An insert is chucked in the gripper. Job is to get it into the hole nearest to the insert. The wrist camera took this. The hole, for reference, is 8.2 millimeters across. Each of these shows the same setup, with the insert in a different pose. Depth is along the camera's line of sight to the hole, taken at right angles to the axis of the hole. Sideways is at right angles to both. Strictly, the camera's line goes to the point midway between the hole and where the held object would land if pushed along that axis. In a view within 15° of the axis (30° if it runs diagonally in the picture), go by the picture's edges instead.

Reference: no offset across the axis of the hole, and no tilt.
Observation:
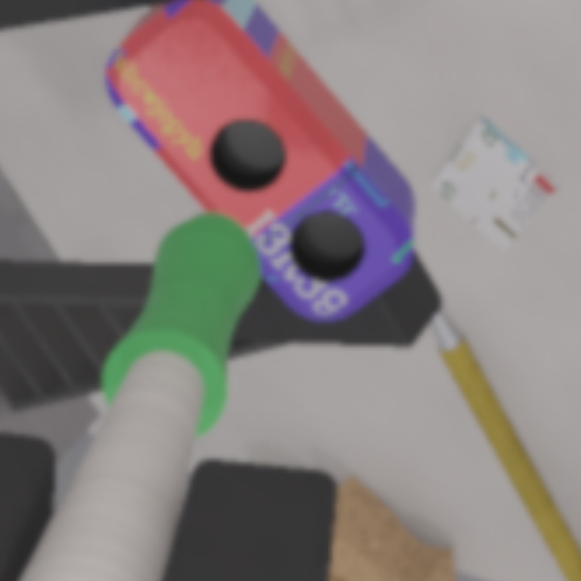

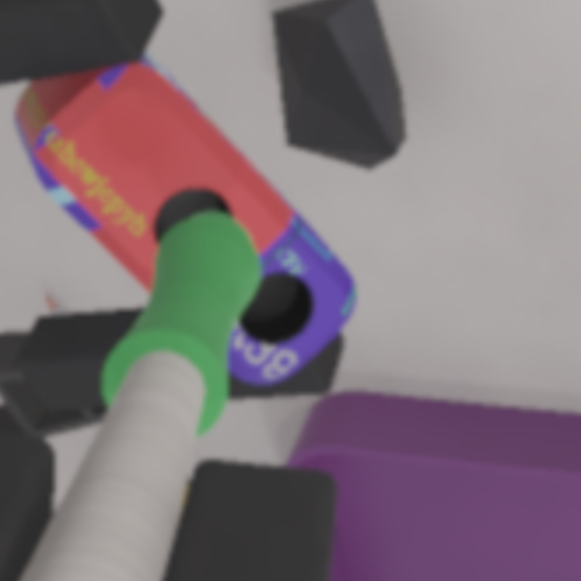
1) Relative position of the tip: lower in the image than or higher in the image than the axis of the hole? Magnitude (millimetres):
higher, 3.7 mm

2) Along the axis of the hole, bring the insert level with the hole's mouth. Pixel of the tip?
[180, 194]

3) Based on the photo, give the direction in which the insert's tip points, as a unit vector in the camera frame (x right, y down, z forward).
[0.01, -0.17, 0.99]

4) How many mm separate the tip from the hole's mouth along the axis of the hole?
14.5 mm
